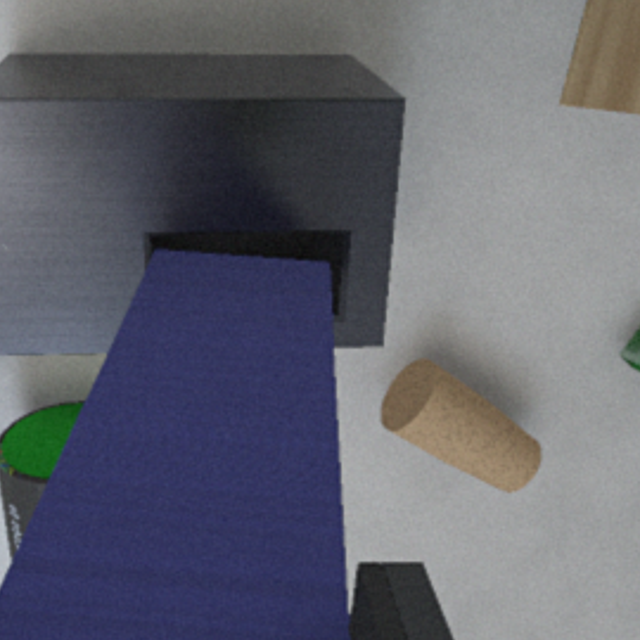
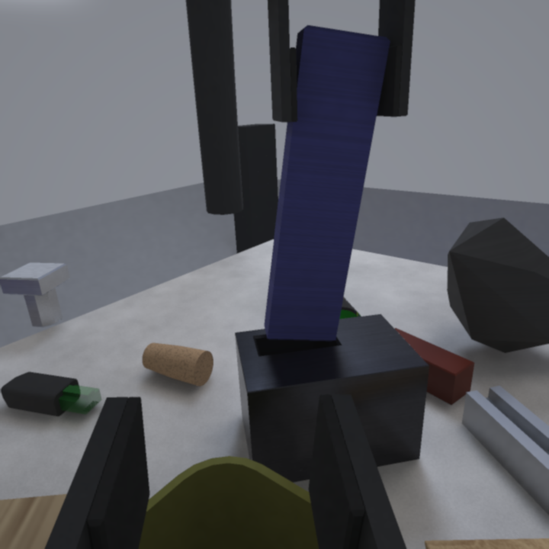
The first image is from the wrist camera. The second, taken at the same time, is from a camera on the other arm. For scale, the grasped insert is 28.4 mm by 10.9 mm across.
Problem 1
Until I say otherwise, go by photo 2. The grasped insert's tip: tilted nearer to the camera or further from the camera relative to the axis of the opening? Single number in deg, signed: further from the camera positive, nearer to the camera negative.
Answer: -1

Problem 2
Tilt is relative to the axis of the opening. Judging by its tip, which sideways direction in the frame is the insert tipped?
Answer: Left

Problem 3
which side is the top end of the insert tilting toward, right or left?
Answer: right

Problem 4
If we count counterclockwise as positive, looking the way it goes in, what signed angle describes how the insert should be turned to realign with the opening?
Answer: 2°

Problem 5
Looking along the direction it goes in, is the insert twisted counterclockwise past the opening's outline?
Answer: No.

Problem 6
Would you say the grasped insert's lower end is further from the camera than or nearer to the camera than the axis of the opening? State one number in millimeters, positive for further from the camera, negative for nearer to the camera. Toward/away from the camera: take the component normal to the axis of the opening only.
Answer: 0

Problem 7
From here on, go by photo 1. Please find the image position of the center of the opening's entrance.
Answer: (247, 278)

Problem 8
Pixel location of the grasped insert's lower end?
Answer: (240, 284)

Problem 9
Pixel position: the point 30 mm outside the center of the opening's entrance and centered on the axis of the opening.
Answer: (266, 361)

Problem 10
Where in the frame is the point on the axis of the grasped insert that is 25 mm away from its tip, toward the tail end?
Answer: (228, 350)

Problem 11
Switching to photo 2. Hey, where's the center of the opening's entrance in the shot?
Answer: (296, 340)

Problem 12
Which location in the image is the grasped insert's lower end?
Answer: (298, 335)

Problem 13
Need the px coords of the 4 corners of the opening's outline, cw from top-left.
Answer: (255, 336), (328, 327), (339, 344), (260, 354)

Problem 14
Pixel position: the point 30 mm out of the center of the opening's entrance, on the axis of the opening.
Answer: (294, 273)

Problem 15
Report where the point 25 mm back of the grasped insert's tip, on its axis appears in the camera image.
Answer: (307, 279)

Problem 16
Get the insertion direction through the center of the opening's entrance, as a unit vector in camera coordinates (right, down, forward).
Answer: [0.04, 0.93, 0.37]

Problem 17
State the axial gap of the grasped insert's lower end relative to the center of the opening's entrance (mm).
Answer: 2

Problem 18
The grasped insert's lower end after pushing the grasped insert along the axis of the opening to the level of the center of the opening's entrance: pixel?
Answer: (299, 339)

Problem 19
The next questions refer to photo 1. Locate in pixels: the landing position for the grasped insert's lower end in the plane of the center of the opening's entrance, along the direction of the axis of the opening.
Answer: (239, 279)
